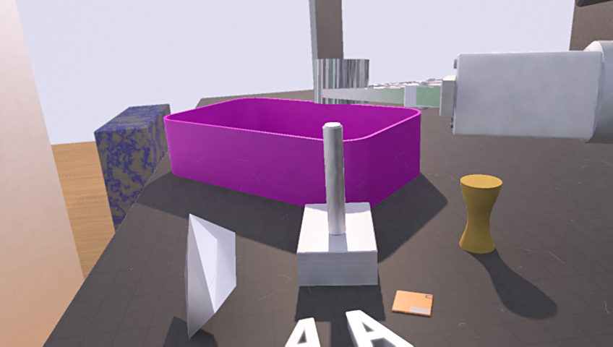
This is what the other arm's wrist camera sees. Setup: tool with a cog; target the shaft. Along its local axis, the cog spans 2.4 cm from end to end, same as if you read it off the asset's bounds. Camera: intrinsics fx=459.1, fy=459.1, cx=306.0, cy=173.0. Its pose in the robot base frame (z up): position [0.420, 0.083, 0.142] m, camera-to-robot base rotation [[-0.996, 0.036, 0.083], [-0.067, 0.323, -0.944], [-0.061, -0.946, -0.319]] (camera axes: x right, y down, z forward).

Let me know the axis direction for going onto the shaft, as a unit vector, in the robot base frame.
[0.00, 0.00, -1.00]

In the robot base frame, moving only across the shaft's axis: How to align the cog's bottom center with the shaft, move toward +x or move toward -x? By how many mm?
5.4 mm +x

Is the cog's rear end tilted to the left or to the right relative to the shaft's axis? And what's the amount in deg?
3° right

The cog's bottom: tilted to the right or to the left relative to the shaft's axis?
left

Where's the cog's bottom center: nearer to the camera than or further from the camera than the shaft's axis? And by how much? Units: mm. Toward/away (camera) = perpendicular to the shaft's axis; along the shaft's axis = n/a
Unclear from this view: somewhere between 2.0 mm nearer and 9.0 mm further. A closer look or another angle would help.

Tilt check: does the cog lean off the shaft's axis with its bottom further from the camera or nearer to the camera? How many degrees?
6° nearer

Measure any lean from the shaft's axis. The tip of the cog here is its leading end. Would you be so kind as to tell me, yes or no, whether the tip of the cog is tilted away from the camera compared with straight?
No

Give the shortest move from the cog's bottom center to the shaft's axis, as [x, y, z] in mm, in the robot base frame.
[5.4, -0.3, 0.0]

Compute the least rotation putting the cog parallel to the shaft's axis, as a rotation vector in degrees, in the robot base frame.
[-6, 3, 0]

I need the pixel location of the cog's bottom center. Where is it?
(340, 102)

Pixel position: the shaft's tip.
(332, 124)

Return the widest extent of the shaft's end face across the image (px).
15

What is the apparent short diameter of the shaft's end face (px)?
3

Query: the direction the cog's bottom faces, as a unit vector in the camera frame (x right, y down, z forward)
[0.00, 0.98, 0.22]

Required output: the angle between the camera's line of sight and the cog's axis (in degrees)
86

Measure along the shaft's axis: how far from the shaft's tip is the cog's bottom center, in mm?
12.7 mm

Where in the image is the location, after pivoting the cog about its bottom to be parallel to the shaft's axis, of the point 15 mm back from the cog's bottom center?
(339, 76)

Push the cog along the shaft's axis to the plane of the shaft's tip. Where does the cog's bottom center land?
(341, 124)
